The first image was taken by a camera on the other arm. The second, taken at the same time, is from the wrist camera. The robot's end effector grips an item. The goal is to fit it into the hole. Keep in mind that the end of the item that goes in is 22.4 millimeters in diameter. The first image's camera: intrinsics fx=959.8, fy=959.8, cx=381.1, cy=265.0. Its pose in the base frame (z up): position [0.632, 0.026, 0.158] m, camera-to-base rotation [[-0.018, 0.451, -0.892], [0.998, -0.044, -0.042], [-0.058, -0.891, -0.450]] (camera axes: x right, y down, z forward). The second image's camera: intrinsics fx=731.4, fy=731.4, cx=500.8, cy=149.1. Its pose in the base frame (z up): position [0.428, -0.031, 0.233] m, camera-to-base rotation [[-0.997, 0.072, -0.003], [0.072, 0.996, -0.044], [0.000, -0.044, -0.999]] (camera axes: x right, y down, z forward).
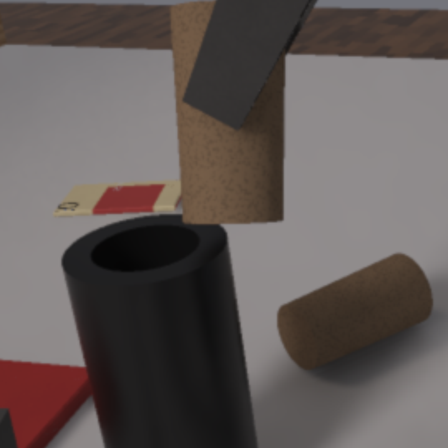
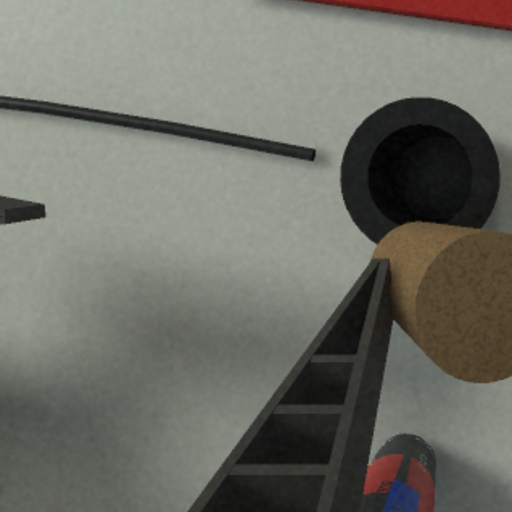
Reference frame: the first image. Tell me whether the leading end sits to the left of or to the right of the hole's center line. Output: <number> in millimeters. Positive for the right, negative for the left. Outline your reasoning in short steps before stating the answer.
Leading end at [233, 221], hole at [145, 247]
Gap along the axis ≈ 5.7 mm
Pushed straight in, it lands at [236, 245]
Its miss has a component of 90.3 px to the right
Scale that way ≈ 4.72 px/mm
Offset = 90.3 / 4.72 = 19.1 mm
Final answer: 19.1
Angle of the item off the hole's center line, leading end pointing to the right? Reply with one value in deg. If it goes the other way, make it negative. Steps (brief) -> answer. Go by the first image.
Leading end at [233, 221]
10 mm back along its center line: [232, 173]
If it were straight, that would be at [227, 177]
The difference has a component of 6.3 px to the right
At about 4.83 px/mm, that's 6.3 / 4.83 = 1.3 mm
Its back end leans asin(1.3 / 10) = 7° that way, so its leading end points to the left
Final answer: -7
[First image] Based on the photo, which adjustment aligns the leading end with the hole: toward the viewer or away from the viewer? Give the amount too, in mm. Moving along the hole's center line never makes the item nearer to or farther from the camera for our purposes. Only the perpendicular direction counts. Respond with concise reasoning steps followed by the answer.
Leading end at [233, 221], hole at [145, 247]
Gap along the axis ≈ 5.7 mm
Pushed straight in, it lands at [236, 245]
Its miss has a component of 12.1 px toward the viewer
Scale that way ≈ 1.91 px/mm
Offset = 12.1 / 1.91 = 6.3 mm
Final answer: Away, 6.3 mm
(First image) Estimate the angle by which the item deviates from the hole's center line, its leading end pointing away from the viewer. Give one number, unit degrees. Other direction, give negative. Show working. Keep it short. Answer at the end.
If it were straight, the item would be seen about 67° from end-on
It's seen about 87° from end-on
Its back end leans 87 - 67 = 20° away from the viewer, so its leading end points toward the viewer
Final answer: -20
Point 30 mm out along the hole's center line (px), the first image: [120, 113]
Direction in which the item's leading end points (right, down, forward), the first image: [0.01, 0.99, 0.10]
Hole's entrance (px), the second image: [420, 176]
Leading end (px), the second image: [417, 271]
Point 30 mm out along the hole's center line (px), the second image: [401, 175]
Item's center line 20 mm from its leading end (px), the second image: [445, 284]
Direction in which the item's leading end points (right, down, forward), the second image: [-0.36, 0.03, 0.93]
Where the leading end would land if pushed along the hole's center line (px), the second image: [420, 268]
